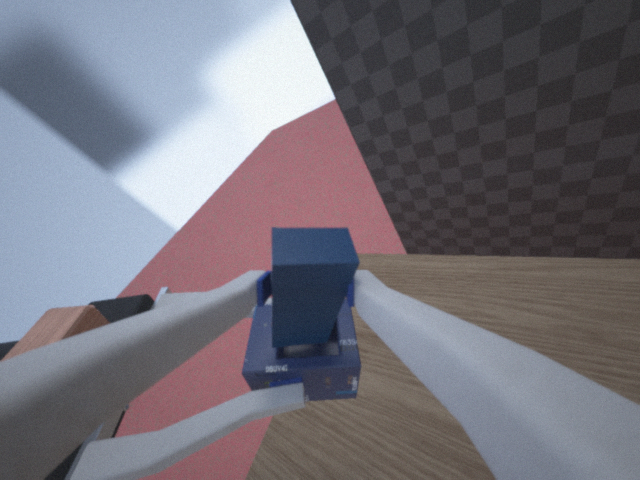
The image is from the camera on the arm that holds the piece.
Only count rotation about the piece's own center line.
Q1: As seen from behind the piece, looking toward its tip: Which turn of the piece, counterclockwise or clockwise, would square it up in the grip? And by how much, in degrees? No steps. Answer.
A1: clockwise, 9 degrees

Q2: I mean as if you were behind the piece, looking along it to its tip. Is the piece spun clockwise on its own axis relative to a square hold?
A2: no

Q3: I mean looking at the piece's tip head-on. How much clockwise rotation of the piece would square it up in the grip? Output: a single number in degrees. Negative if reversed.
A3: -9
